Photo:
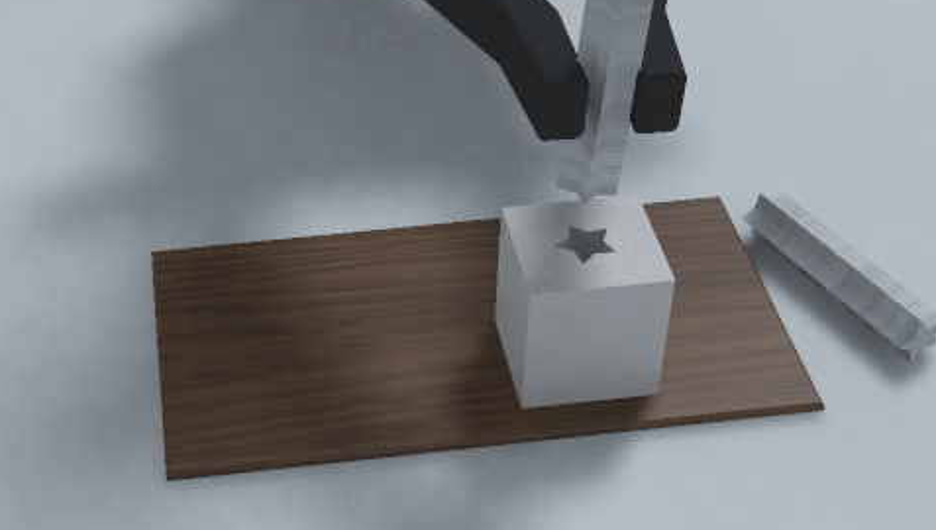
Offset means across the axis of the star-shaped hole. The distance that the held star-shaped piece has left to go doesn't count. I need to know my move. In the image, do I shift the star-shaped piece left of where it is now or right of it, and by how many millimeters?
Right of it, 0.7 mm

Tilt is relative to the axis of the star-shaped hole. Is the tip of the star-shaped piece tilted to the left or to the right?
The tip is tilted to the left.

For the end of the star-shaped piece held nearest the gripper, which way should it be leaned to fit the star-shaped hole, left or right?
left

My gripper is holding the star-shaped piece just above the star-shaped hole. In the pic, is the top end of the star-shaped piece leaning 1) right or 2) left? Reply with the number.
1
